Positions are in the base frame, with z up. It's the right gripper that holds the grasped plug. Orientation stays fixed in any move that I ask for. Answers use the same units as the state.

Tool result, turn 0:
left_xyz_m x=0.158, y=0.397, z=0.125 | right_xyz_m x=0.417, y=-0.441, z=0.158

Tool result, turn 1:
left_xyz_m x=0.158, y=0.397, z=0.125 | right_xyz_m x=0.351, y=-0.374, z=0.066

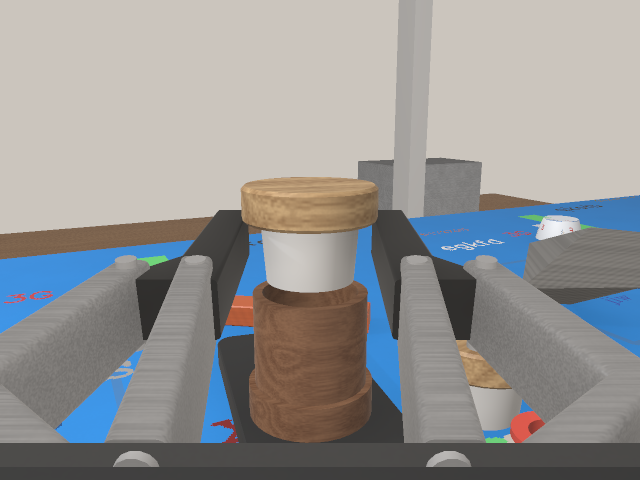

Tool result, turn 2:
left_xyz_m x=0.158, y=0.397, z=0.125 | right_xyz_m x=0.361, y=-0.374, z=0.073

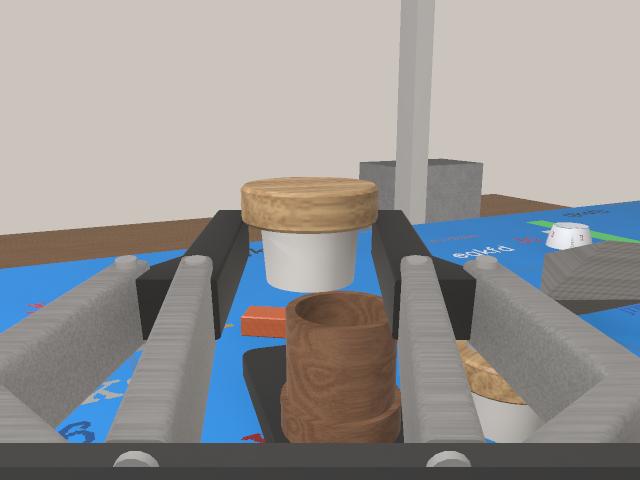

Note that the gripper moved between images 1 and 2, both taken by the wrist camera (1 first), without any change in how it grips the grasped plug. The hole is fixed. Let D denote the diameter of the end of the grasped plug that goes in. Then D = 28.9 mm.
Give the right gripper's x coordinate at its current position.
0.361
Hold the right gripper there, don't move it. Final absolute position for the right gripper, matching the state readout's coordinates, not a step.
x=0.361, y=-0.374, z=0.073
